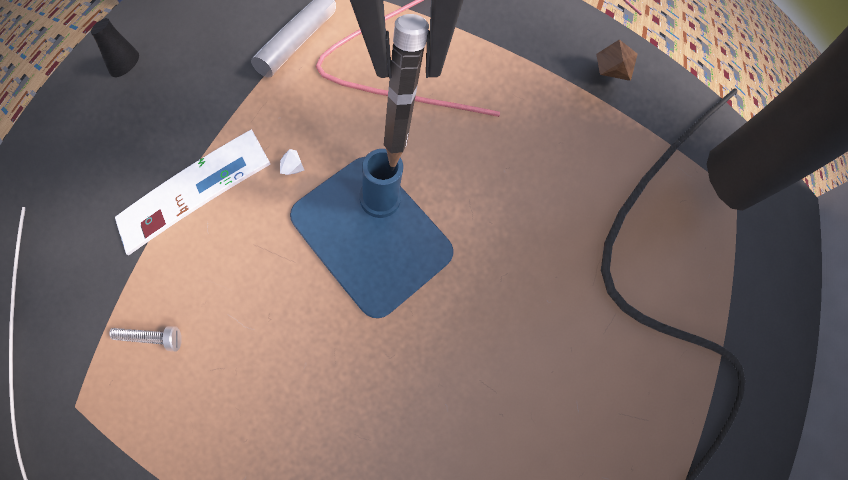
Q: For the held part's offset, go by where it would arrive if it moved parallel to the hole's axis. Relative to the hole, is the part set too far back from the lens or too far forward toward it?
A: Too far forward toward the lens, 5 mm.
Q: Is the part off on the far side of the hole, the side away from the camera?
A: No
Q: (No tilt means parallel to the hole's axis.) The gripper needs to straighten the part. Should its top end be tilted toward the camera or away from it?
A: toward
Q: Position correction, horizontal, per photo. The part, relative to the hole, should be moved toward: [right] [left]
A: Left
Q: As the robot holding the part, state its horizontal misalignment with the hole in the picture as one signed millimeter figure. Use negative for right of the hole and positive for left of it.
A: -5 mm
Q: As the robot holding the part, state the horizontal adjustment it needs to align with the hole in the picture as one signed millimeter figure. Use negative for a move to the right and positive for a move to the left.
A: +5 mm
